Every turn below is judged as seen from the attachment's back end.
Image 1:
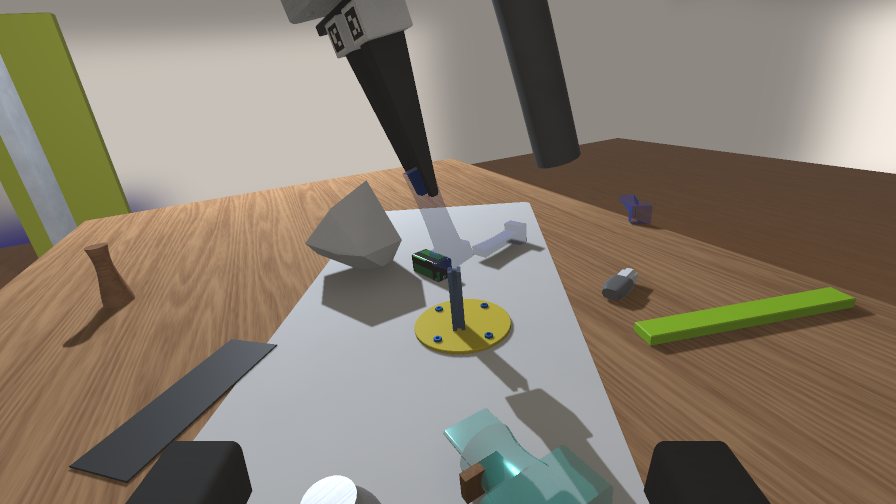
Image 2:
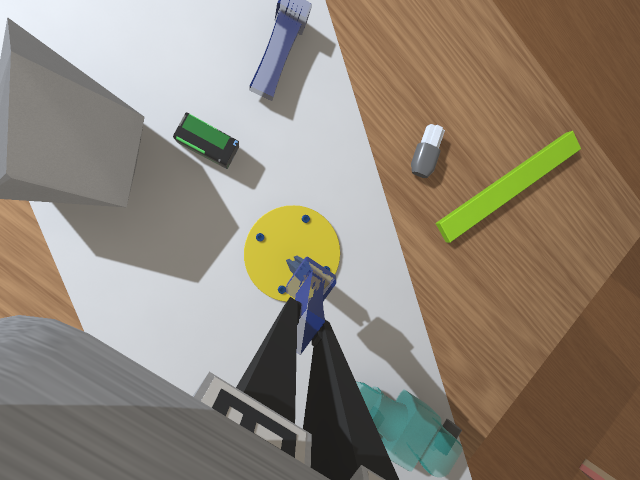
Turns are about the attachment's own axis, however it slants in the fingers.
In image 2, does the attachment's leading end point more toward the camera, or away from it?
away
